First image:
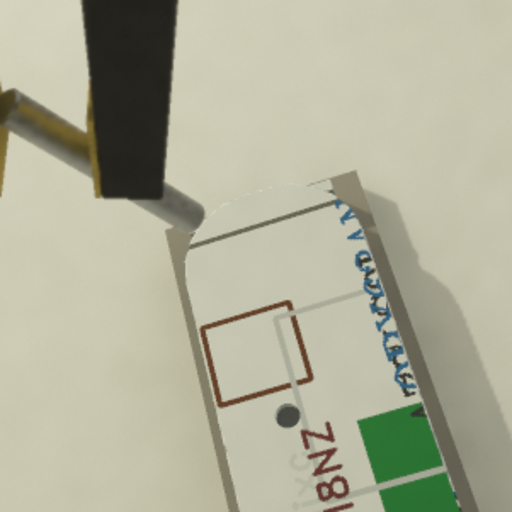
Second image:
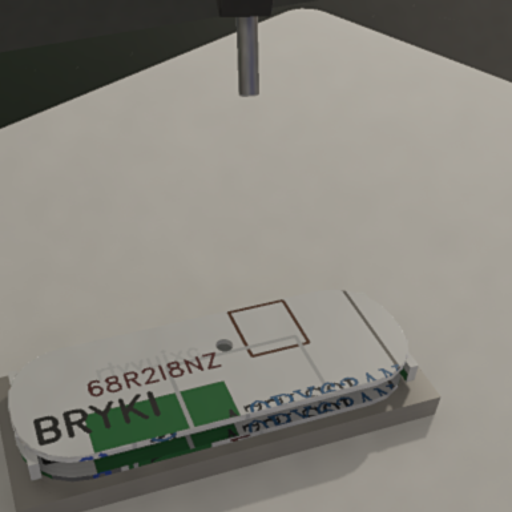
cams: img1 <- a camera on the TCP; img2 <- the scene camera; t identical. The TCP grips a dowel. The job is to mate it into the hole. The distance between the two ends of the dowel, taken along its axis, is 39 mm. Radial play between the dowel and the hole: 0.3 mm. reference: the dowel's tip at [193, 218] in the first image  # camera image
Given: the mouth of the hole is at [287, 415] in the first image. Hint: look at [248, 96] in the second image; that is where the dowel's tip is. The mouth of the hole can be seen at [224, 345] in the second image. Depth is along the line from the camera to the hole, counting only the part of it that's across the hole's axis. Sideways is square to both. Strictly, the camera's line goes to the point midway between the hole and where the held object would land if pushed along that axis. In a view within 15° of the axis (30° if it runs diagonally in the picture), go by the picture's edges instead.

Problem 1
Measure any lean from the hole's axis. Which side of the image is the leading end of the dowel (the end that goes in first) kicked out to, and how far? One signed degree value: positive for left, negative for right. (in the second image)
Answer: -4.9°
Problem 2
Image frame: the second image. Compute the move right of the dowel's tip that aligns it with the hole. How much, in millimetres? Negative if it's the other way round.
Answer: -3.0
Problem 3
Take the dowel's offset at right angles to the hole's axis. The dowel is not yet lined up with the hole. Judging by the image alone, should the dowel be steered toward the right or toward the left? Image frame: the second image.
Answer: Toward the left
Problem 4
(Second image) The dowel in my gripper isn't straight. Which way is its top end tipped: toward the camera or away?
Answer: Away from the camera.
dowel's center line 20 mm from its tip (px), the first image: [105, 166]
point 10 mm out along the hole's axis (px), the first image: [279, 400]
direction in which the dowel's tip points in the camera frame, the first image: [0.62, 0.39, 0.68]
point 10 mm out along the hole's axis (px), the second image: [225, 322]
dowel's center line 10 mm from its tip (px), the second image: [247, 52]
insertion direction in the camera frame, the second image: [-0.01, 0.73, 0.69]
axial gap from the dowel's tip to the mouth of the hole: 86.8 mm
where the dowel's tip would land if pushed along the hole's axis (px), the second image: [233, 345]
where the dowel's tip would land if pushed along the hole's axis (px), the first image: [287, 402]
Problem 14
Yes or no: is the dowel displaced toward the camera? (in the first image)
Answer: No
